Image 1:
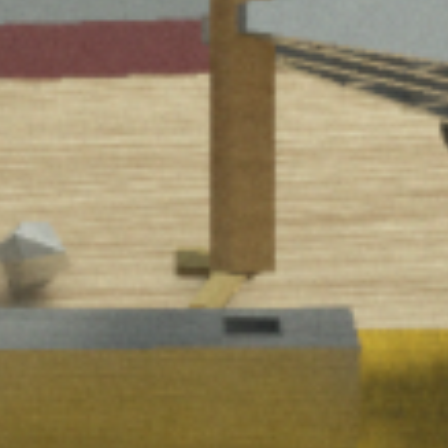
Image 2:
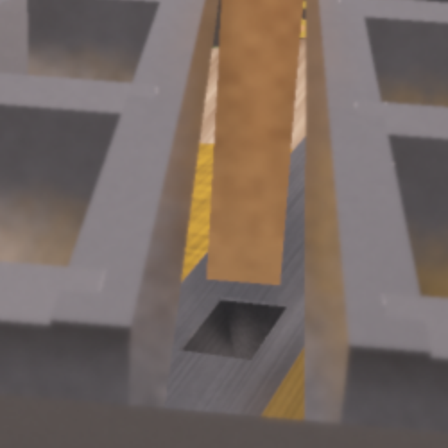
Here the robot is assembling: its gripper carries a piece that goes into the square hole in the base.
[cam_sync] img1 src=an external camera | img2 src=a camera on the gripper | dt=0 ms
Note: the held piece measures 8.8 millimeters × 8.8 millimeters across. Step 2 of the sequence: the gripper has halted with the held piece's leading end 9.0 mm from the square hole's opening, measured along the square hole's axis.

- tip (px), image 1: (242, 273)
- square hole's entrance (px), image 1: (252, 325)
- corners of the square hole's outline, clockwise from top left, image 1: (224, 317), (278, 316), (281, 333), (225, 334)
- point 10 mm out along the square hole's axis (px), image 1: (252, 272)
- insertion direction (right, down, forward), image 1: [-0.01, 0.92, 0.40]
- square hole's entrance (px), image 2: (234, 326)
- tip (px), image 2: (244, 256)
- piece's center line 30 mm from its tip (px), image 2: (259, 43)
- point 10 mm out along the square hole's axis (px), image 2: (214, 255)
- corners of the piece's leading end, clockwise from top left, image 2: (212, 229), (280, 235), (279, 285), (206, 279)
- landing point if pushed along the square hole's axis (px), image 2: (262, 320)
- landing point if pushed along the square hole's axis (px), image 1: (242, 320)
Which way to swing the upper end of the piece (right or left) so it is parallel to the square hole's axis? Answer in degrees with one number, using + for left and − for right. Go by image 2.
15
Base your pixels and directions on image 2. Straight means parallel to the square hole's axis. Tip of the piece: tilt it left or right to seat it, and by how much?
Right by 15°
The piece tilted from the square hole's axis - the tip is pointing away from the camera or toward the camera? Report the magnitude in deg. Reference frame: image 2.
away, 13 degrees
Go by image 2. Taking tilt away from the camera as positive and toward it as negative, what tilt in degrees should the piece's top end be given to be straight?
+13°
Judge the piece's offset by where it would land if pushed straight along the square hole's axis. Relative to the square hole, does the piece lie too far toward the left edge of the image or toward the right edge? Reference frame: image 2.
It lies too far toward the right edge.
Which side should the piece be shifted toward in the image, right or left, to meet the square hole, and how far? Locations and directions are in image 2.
Left, 3.6 mm
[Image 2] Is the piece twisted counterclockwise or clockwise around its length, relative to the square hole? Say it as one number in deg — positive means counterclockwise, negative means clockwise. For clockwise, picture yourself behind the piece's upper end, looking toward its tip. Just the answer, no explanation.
25
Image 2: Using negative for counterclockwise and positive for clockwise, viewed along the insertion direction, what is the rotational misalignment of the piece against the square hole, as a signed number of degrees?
-25°
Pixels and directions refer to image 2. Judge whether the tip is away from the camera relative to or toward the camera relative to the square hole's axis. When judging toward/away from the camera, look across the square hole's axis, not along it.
toward
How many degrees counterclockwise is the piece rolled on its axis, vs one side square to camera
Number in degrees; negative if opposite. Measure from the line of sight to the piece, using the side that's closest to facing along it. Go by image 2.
0
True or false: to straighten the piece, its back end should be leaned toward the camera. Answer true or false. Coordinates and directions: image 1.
true
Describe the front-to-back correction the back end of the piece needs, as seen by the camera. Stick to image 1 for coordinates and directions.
Leaning toward the camera
